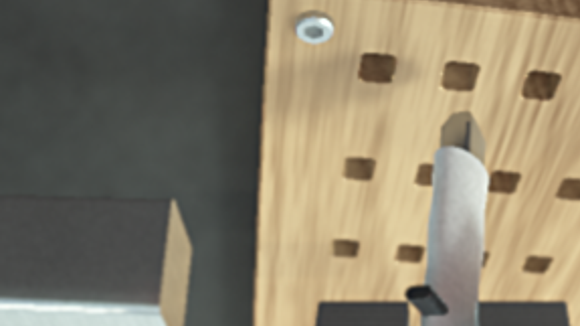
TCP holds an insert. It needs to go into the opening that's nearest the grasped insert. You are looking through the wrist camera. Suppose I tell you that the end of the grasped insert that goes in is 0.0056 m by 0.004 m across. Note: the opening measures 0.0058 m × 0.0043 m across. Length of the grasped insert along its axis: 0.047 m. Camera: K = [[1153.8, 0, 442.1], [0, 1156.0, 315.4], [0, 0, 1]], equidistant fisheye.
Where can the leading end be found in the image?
(464, 119)
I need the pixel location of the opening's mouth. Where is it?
(459, 77)
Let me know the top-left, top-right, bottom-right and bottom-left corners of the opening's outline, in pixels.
(446, 60), (481, 64), (472, 92), (438, 89)
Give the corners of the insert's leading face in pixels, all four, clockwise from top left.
(450, 113), (469, 110), (479, 125), (459, 128)
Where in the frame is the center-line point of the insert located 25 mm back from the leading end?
(450, 316)
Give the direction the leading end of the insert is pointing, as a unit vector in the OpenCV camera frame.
[0.07, -0.92, 0.39]
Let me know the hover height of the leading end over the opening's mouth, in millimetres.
8.6 mm
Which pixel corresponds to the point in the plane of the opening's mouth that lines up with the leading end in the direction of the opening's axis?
(464, 61)
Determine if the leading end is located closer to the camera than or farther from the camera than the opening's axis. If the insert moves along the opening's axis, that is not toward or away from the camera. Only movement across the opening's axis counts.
closer
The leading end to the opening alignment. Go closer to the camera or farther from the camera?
farther
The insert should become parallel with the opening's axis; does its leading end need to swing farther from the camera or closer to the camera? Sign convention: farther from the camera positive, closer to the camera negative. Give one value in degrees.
3
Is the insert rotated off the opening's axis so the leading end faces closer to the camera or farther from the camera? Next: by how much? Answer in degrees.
closer, 3 degrees
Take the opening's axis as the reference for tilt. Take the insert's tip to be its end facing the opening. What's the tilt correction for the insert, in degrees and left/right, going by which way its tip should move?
4° left
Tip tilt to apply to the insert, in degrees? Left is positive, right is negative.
+4°
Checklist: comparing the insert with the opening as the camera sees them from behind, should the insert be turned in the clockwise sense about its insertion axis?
Yes
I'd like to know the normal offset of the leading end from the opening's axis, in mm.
3.1 mm
